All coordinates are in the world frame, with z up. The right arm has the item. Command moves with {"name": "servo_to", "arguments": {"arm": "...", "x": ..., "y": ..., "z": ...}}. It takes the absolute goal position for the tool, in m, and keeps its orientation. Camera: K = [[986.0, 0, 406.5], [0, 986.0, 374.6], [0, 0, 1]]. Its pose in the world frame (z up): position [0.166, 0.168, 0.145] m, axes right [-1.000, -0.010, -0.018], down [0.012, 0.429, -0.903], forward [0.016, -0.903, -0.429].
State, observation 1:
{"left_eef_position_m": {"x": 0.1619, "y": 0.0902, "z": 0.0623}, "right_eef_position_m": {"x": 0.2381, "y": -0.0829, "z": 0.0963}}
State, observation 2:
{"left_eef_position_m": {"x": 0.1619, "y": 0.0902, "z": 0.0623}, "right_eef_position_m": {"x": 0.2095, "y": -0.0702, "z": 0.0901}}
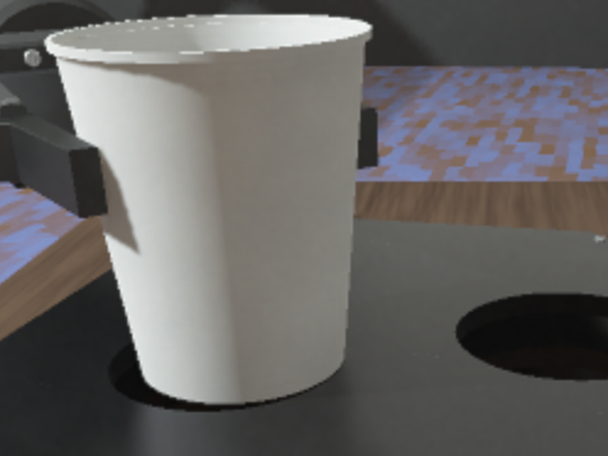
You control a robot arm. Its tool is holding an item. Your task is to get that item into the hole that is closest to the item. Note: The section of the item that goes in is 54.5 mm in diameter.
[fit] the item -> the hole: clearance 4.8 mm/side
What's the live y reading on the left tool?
0.0902 m
